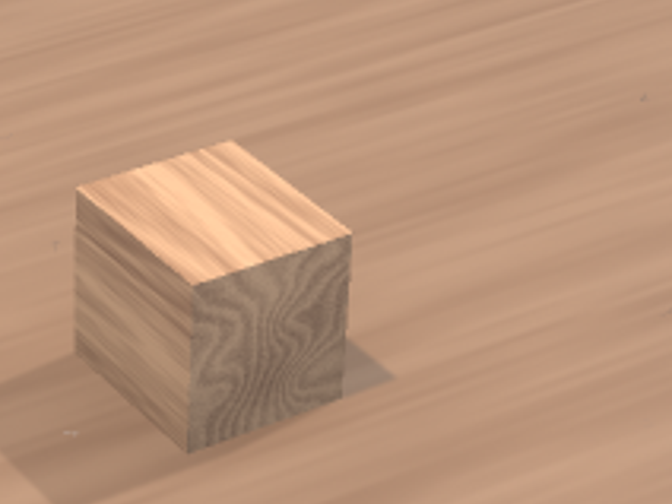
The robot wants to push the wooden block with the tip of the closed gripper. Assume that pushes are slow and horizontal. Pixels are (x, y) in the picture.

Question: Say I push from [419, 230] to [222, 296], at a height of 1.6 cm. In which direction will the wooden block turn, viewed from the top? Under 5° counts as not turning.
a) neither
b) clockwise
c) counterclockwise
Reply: a
